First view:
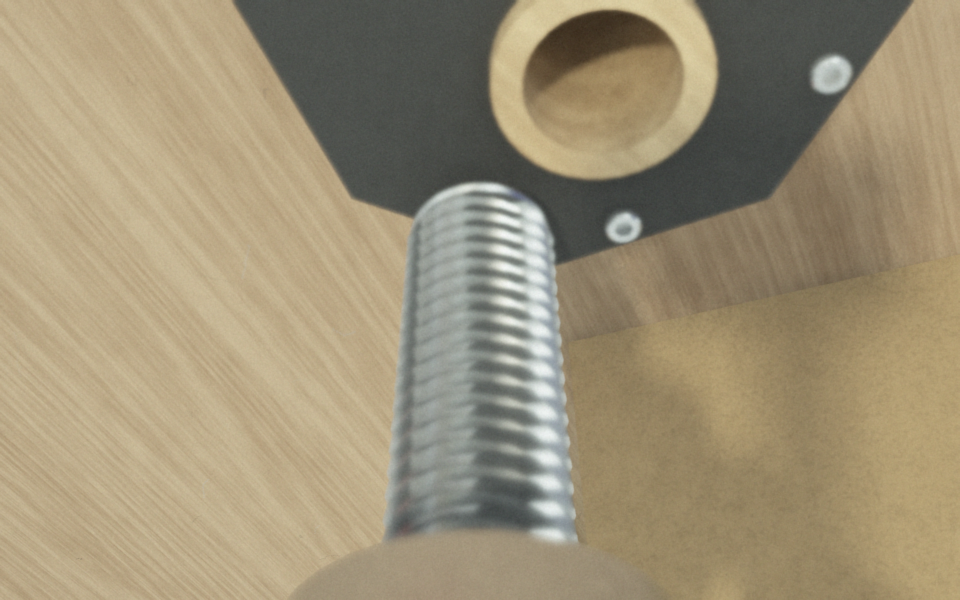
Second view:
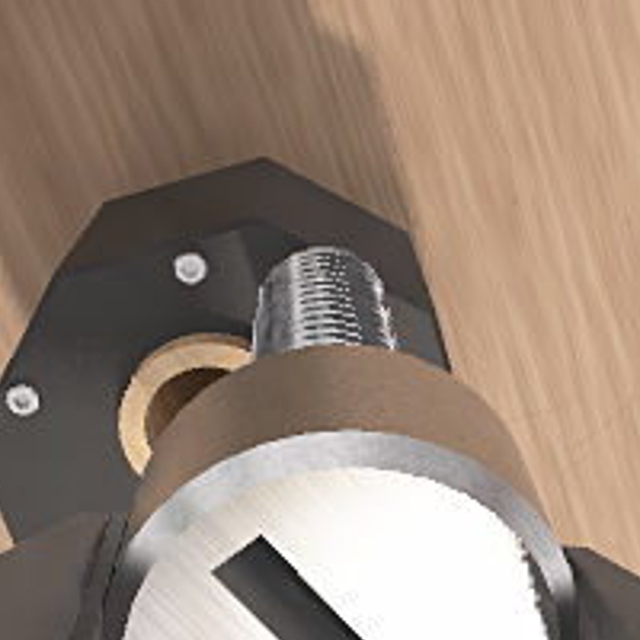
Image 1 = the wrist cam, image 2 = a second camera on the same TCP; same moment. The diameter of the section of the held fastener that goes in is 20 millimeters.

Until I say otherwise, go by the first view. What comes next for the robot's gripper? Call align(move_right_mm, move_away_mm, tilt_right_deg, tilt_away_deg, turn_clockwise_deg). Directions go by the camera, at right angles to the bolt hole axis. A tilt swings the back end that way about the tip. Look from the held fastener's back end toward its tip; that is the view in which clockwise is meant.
align(17.5, -20.7, 0, 0, 0)
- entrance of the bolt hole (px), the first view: (602, 85)
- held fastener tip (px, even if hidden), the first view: (479, 237)
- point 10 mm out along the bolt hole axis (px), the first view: (610, 127)
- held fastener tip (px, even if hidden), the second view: (322, 306)
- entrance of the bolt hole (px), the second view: (209, 426)
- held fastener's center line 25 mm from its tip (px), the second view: (326, 372)
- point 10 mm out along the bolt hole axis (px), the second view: (204, 456)
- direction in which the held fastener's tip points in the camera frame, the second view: [-0.07, -0.29, 0.95]
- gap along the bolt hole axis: 2.2 mm
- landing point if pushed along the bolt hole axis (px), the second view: (322, 301)
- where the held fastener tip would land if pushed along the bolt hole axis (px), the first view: (479, 228)
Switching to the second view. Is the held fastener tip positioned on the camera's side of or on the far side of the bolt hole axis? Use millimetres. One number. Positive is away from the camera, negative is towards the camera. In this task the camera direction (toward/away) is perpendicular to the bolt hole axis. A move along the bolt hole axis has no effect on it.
-22.0
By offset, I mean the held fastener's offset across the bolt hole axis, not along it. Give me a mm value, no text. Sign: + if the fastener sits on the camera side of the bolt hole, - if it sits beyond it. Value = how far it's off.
22.0
